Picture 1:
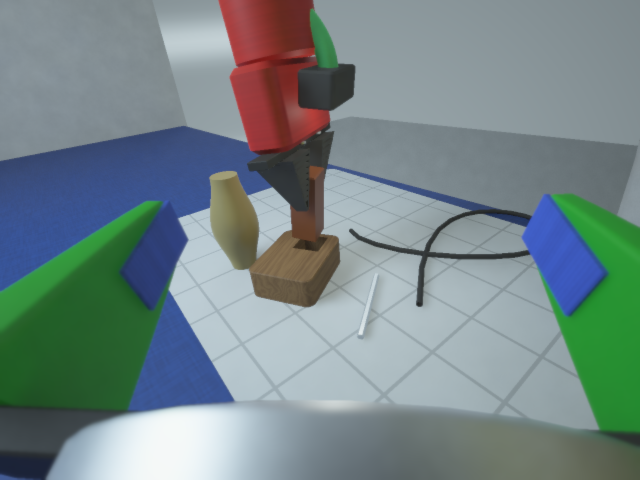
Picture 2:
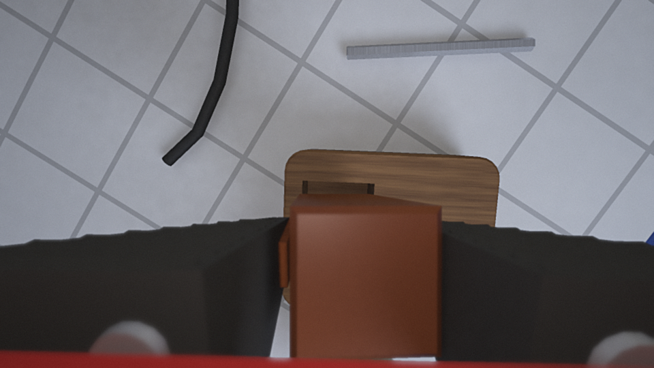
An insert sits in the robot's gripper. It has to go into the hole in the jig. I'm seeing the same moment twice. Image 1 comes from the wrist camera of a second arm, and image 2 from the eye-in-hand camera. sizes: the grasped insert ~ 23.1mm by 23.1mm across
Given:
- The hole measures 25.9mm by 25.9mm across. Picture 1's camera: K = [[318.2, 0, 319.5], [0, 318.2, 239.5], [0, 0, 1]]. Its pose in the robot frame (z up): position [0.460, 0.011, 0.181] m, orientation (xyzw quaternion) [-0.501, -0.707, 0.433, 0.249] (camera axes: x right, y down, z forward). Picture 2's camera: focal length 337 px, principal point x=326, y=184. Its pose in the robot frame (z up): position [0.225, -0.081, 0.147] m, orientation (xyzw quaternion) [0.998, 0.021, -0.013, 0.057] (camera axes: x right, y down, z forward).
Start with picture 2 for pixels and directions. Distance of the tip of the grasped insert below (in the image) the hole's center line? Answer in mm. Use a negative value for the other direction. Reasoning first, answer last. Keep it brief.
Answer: Leading end at x=334, y=228, hole at x=336, y=217
Gap along the axis ≈ 9.2 mm
Pushed straight in, it lands at x=334, y=221
Its miss has a component of 4.4 px down in the image
Scale that way ≈ 2.7 px/mm
Offset = 4.4 / 2.7 = 1.6 mm
Final answer: 1.6
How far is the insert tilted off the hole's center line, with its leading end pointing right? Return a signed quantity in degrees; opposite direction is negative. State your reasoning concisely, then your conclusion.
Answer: Leading end at x=334, y=228
50 mm back along its center line: x=354, y=262
If it were straight, that would be at x=332, y=292
The difference has a component of 22.4 px right
At about 5.3 px/mm, that's 22.4 / 5.3 = 4.2 mm
Its rear end leans asin(4.2 / 50) = 5° that way, so its leading end points left
Final answer: -5
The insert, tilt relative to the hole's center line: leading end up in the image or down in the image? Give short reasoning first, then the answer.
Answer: Leading end at x=334, y=228
50 mm back along its center line: x=354, y=262
If it were straight, that would be at x=332, y=292
The difference has a component of 28.9 px up in the image
At about 5.1 px/mm, that's 28.9 / 5.1 = 5.7 mm
Its rear end leans asin(5.7 / 50) = 7° that way, so its leading end points down in the image
Final answer: down
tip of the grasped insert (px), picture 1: x=308, y=233
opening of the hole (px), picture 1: x=310, y=242
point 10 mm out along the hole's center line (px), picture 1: x=309, y=233
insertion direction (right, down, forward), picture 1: [0.08, 0.86, 0.50]
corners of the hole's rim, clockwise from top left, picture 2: x=302, y=180, x=374, y=183, x=370, y=253, x=300, y=250
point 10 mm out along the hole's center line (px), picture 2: x=336, y=223
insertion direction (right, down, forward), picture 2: [0.03, -0.11, 0.99]
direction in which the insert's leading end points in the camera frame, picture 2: [-0.06, 0.00, 1.00]
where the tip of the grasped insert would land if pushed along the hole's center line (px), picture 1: x=309, y=242
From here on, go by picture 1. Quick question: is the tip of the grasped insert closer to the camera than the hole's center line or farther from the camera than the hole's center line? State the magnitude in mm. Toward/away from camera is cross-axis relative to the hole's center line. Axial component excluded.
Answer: 1.5 mm farther
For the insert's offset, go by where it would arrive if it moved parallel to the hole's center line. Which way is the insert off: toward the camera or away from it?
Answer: Away from the camera, 1.5 mm.
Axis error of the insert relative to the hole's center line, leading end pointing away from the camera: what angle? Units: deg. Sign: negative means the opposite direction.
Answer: 7
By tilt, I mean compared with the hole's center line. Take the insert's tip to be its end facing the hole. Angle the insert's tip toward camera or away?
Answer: toward
